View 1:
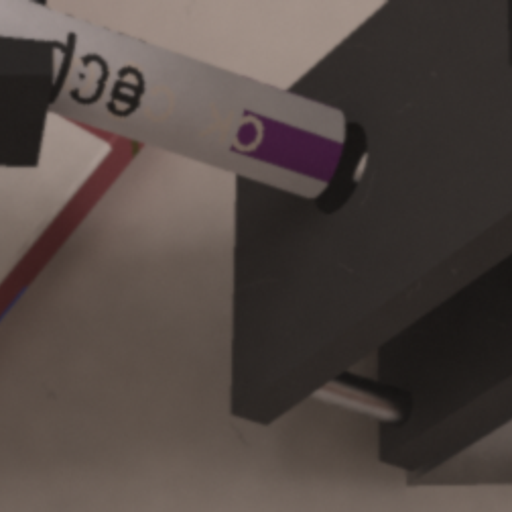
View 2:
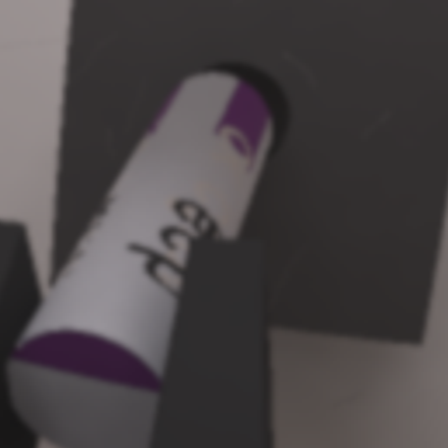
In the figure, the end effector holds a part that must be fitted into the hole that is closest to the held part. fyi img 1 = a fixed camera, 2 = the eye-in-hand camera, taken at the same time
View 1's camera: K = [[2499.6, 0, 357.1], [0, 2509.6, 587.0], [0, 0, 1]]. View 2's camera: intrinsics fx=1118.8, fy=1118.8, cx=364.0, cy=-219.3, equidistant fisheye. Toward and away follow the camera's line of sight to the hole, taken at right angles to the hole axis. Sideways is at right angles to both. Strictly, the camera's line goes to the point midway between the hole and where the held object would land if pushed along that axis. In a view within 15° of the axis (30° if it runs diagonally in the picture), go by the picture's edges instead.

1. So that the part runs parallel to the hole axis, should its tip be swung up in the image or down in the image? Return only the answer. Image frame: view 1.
Down
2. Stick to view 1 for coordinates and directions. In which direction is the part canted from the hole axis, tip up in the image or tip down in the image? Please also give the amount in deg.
2 degrees up
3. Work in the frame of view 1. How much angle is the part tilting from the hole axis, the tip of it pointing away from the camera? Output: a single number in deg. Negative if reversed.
-7
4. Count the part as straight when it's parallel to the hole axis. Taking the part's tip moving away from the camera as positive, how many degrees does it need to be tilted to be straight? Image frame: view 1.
7°
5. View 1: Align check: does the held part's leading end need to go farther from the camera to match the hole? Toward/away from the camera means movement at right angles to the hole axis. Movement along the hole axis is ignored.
No
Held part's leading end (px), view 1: (323, 153)
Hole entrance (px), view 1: (340, 168)
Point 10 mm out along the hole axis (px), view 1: (273, 142)
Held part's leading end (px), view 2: (217, 124)
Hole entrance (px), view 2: (235, 115)
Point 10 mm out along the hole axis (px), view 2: (222, 145)
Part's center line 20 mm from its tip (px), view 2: (175, 211)
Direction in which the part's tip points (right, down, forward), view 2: [0.06, -0.11, 0.99]
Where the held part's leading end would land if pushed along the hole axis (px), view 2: (219, 118)
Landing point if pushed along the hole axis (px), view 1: (337, 159)
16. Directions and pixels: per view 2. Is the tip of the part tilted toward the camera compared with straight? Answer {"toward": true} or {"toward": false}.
{"toward": true}
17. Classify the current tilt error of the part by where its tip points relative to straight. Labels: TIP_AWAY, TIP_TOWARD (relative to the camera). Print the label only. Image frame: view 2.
TIP_TOWARD
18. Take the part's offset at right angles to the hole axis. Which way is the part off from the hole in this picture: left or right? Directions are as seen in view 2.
left
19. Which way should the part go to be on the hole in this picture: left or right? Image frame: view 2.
right
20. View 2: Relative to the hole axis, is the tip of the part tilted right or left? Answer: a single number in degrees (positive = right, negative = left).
1
